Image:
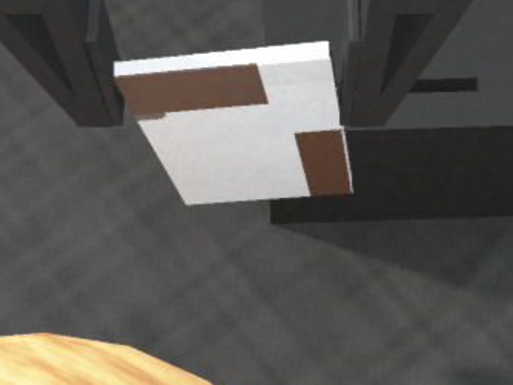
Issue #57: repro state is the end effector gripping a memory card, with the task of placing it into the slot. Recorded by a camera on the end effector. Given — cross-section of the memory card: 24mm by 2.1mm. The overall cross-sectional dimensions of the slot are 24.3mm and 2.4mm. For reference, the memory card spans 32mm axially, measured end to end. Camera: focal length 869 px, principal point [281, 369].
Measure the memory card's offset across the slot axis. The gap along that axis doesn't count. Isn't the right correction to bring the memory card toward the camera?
No
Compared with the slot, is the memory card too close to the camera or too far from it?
Too close
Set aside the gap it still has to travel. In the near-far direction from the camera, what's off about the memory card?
It's too near the camera.
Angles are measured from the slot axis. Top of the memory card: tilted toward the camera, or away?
Toward
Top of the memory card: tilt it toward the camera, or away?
Away
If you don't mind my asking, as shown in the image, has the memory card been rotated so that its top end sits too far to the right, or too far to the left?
Its top end sits 8° too far to the left.
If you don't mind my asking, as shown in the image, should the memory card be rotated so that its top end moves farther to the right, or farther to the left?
Its top end should move 8° farther to the right.
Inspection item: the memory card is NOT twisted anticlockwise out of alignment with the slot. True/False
True
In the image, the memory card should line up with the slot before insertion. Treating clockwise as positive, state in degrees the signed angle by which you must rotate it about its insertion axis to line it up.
-2°
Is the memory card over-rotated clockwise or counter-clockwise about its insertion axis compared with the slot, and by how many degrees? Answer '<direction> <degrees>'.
clockwise 2
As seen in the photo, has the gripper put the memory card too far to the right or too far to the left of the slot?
It has put it too far to the left.
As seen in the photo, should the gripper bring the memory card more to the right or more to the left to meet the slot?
It should bring it more to the right.
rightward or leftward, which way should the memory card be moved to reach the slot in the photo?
rightward
